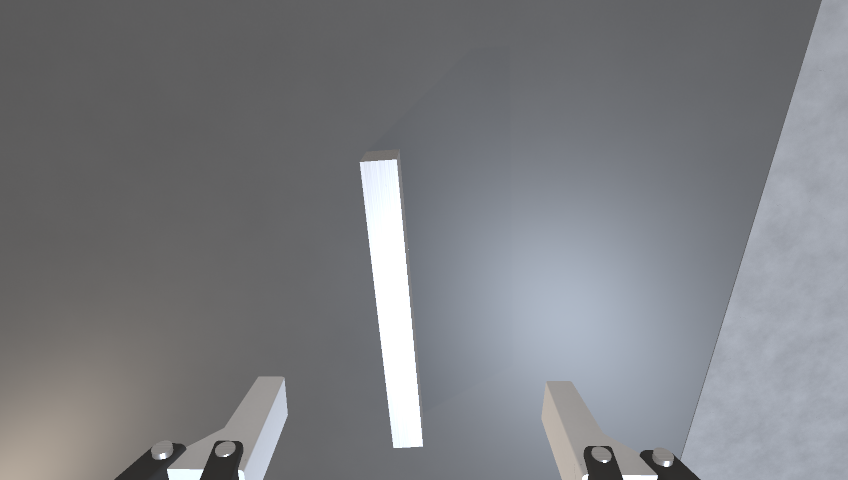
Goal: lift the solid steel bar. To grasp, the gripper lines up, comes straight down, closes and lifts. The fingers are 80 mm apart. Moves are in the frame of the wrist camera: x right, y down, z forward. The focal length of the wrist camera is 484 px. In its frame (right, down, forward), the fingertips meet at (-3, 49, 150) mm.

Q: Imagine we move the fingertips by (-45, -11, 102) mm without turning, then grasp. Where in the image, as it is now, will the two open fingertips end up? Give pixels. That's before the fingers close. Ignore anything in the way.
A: (255, 312) and (409, 314)

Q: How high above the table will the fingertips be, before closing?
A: 10 mm

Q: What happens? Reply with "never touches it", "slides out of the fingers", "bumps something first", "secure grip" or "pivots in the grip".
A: bumps something first
